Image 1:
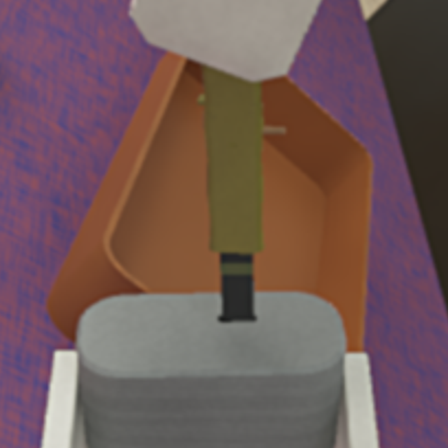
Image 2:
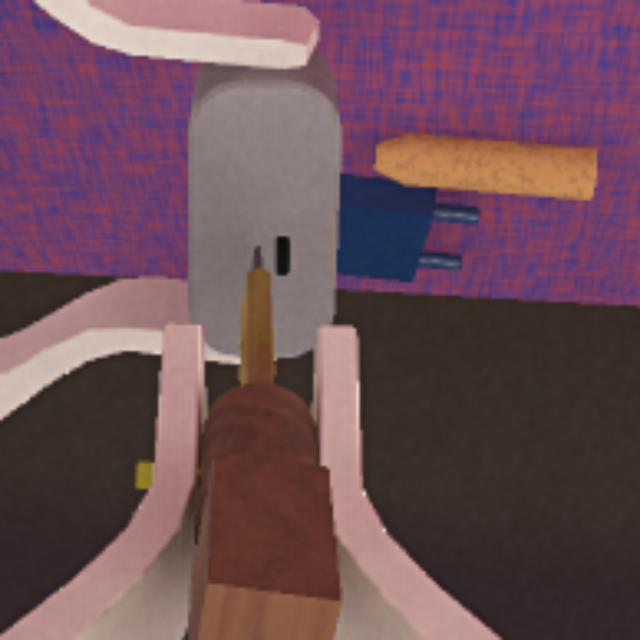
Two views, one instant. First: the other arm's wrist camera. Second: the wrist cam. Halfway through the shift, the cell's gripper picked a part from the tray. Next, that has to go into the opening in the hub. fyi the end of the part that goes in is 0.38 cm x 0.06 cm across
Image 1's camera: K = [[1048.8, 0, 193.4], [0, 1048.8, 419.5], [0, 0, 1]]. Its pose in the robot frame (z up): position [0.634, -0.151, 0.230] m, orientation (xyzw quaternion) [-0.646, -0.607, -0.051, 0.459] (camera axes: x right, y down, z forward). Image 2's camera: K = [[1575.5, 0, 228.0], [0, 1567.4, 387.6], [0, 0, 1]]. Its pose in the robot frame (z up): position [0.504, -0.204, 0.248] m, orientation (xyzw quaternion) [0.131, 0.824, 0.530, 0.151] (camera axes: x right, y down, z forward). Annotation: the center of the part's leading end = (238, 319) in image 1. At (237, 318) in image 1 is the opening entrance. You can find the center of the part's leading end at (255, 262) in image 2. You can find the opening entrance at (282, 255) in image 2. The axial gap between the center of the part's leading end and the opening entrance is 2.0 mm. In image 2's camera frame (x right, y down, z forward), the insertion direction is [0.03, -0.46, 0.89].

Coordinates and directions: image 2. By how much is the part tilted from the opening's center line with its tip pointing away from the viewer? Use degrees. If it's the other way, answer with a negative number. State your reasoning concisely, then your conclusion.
Tip at (255, 262)
50 mm back along its center line: (258, 492)
If it were straight, that would be at (248, 513)
The difference has a component of 21.6 px toward the viewer
At about 11.02 px/mm, that's 21.6 / 11.02 = 2.0 mm
Its back end leans asin(2.0 / 50) = 2° that way, so its tip points away from the viewer
Answer: 2

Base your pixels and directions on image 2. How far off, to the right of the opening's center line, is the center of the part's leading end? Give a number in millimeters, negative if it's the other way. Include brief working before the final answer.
Tip at (255, 262), opening at (282, 255)
Gap along the axis ≈ 2.0 mm
Pushed straight in, it lands at (255, 254)
Its miss has a component of 27.0 px to the left
Scale that way ≈ 9.39 px/mm
Offset = 27.0 / 9.39 = 2.9 mm
Answer: -2.9

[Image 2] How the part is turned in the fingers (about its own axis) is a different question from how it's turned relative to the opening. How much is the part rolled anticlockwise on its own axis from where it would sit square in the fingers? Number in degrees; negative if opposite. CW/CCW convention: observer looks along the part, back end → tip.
-8

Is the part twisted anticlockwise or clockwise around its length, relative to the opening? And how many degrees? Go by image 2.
8° clockwise
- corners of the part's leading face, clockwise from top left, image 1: (222, 316), (254, 318), (254, 321), (222, 320)
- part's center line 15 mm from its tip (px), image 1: (235, 204)
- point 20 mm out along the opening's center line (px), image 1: (240, 166)
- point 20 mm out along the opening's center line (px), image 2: (283, 336)
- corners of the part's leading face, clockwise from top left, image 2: (255, 245), (261, 246), (255, 278), (249, 278)
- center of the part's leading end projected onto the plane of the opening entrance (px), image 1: (238, 332)
